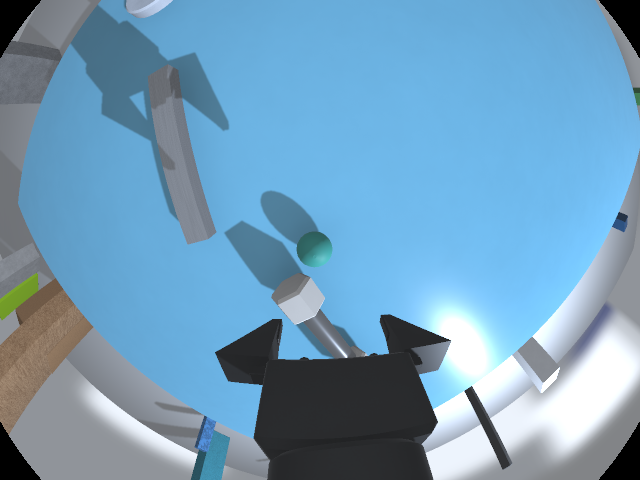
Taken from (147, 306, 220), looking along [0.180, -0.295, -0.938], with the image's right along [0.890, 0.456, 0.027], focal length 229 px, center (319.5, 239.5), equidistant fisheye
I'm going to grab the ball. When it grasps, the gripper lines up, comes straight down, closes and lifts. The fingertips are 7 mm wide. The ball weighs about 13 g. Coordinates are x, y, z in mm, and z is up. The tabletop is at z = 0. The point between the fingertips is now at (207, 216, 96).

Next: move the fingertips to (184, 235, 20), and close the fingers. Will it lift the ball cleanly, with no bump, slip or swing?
Yes.

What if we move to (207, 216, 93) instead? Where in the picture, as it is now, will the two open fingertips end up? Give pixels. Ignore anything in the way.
(282, 320) and (379, 316)

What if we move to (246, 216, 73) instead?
(329, 320) and (408, 314)

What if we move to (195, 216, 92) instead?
(268, 313) and (366, 310)

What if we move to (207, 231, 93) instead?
(291, 304) and (391, 299)
